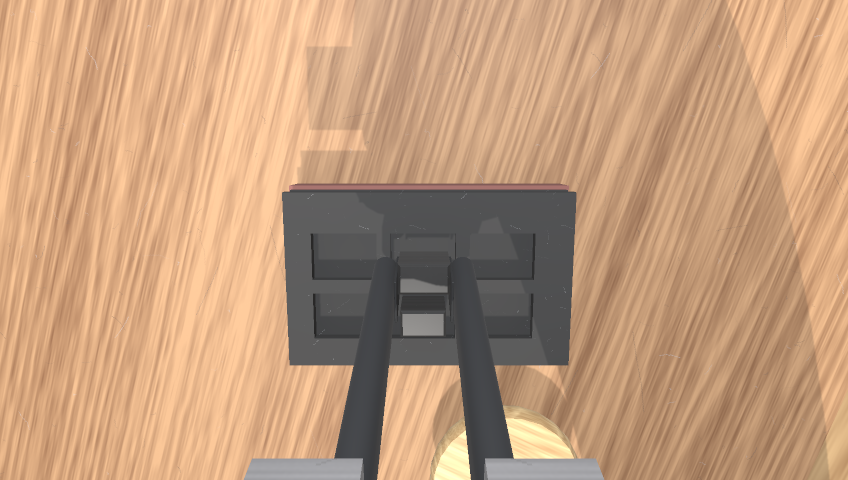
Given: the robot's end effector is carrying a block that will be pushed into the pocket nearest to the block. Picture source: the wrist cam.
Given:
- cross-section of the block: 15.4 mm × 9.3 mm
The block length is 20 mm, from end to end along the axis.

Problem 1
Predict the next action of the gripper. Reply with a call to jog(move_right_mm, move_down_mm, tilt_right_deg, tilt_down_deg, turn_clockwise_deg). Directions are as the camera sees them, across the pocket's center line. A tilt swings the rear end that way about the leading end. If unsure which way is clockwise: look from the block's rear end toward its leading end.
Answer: jog(-0.3, -0.7, 0, 0, 0)
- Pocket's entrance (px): [423, 257]
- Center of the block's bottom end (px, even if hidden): [423, 265]
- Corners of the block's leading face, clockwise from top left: [403, 253], [444, 253], [444, 276], [403, 276]
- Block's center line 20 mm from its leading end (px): [423, 279]
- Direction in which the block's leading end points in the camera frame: [0.00, -0.16, 0.99]

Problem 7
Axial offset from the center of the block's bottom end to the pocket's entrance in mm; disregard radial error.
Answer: Hard to tell when looking along the axis: roughly 3 to 23 mm. A side view would help.
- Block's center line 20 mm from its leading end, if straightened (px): [423, 279]
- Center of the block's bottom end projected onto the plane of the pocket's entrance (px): [423, 258]
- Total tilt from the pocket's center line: 0 degrees
